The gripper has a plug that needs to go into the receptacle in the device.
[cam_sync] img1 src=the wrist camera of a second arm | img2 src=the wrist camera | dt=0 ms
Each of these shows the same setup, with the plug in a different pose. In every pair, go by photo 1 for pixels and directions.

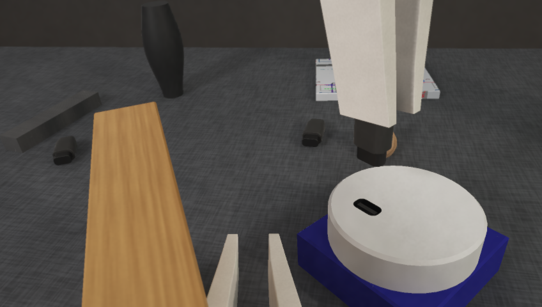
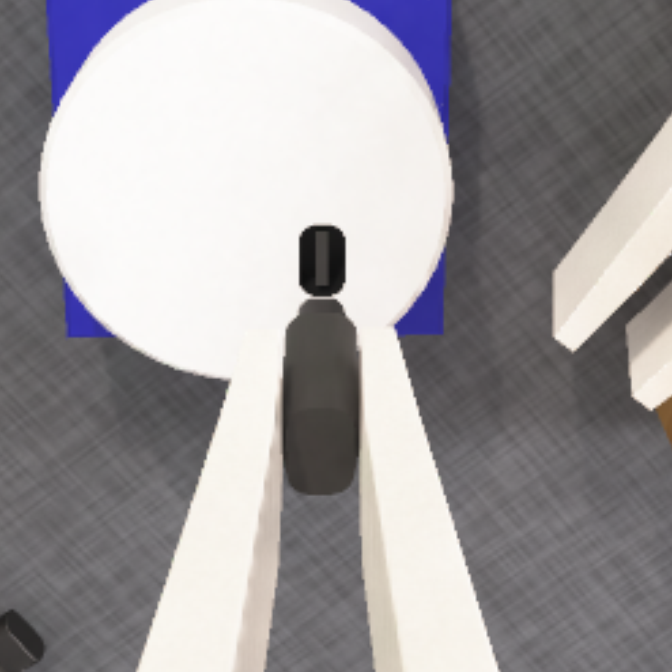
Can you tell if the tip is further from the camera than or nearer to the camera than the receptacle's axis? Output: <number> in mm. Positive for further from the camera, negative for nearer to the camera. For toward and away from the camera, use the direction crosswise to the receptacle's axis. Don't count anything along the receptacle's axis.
0
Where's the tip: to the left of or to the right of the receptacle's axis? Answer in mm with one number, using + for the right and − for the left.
0
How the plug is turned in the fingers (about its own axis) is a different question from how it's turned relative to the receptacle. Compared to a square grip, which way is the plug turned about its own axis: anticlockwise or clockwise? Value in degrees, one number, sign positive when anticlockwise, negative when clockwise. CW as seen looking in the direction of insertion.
0
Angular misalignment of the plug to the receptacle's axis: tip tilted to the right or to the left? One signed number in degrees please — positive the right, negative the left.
0
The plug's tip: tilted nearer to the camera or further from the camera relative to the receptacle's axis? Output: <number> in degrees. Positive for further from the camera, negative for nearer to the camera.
0
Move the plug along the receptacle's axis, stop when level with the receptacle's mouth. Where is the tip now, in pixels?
[367, 206]
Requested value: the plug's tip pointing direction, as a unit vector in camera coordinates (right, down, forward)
[0.06, 0.85, 0.53]

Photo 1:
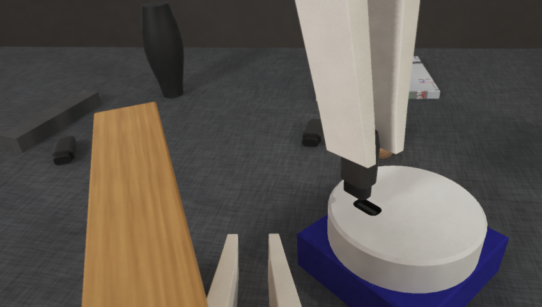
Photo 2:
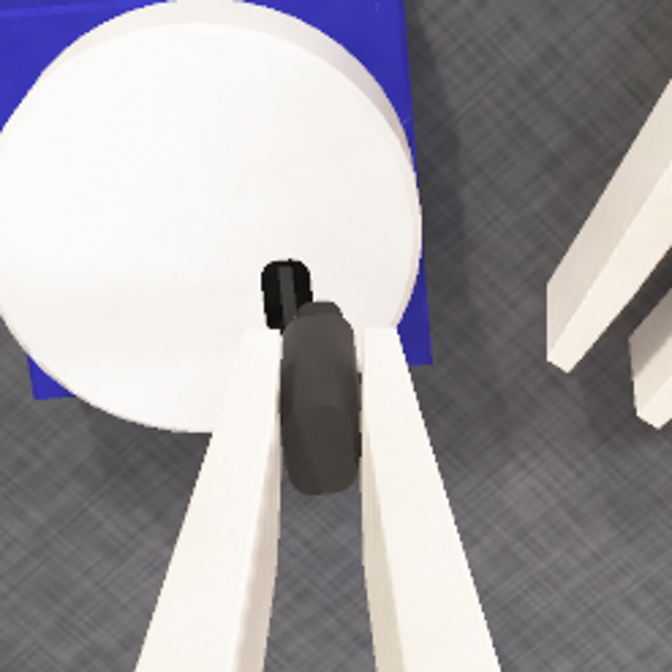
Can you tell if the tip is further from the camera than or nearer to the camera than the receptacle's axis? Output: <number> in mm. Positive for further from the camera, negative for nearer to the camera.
-3
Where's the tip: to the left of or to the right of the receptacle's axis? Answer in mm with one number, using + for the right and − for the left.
-5
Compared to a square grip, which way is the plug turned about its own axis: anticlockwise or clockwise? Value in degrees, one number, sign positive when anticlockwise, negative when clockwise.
6
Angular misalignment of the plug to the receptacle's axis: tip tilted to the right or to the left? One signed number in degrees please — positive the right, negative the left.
-1
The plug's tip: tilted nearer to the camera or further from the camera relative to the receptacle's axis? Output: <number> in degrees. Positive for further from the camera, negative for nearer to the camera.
1
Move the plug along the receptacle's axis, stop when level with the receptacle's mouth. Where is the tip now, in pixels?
[355, 209]
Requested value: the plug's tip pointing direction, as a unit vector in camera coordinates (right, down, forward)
[0.05, 0.84, 0.54]
